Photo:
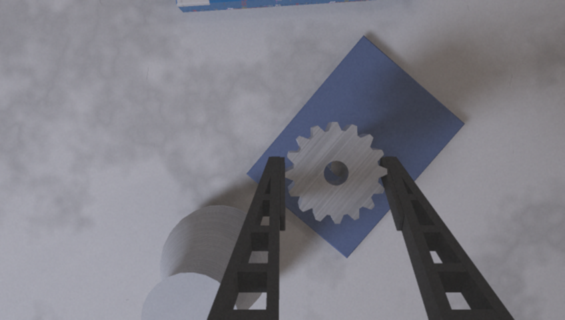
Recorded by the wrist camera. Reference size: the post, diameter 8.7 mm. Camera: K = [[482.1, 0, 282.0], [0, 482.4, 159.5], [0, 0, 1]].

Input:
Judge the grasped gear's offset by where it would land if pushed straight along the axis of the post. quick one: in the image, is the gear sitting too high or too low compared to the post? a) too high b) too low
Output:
b

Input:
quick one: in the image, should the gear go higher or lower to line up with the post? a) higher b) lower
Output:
a

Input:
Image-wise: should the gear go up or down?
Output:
Up

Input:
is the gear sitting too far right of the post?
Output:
no

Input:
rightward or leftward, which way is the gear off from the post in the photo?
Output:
leftward

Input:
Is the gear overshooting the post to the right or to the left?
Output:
left
